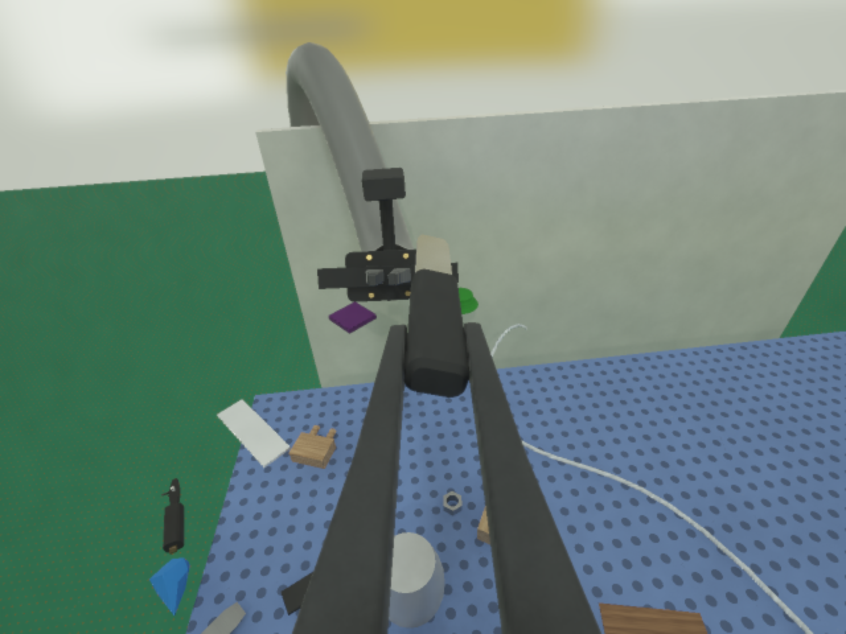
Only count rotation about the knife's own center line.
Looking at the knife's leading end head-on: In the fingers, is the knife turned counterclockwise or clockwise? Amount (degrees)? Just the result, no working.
15 degrees counterclockwise

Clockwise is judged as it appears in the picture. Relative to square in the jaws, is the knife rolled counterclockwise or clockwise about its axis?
clockwise
